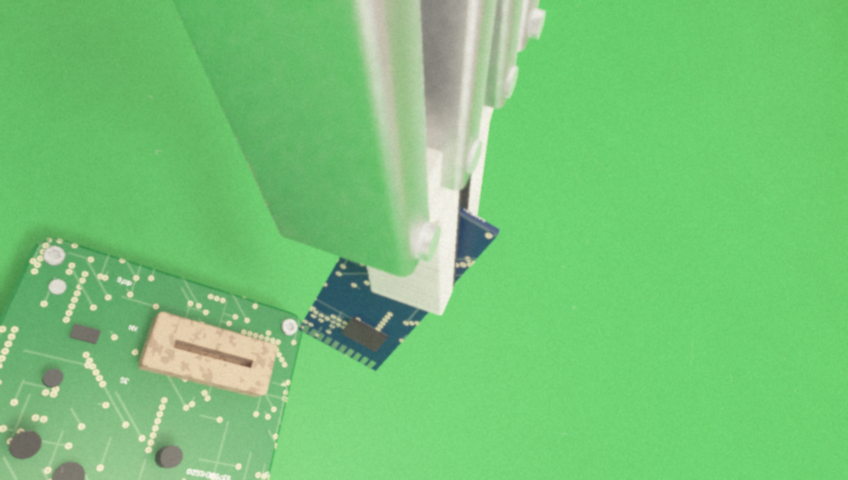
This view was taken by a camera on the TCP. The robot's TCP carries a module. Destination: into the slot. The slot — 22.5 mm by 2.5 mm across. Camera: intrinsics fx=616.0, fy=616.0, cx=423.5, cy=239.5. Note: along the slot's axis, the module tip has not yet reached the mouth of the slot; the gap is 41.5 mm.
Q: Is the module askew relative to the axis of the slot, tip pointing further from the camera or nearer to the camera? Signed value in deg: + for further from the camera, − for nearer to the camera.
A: 1

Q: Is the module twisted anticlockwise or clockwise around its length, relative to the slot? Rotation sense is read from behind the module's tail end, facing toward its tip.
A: clockwise

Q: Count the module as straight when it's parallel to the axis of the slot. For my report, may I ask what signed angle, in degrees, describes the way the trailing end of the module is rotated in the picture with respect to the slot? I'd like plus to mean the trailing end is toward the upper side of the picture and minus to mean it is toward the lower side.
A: +17°

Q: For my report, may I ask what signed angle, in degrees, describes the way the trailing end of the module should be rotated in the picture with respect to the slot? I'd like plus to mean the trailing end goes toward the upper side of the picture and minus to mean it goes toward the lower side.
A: -17°

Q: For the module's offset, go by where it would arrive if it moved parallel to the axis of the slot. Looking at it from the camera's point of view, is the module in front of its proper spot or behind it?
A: behind

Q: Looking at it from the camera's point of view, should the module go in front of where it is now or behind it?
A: front

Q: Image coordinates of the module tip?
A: (338, 348)

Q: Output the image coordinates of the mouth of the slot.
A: (214, 354)

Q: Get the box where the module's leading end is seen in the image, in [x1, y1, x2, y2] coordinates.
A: [297, 324, 377, 371]

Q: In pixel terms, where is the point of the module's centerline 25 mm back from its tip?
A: (372, 301)

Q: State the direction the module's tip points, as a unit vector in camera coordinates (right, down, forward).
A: [-0.40, 0.54, 0.74]

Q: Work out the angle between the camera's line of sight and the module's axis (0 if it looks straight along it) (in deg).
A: 29°

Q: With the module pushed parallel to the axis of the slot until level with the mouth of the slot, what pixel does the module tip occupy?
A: (276, 369)

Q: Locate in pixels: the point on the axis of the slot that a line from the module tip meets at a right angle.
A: (266, 327)
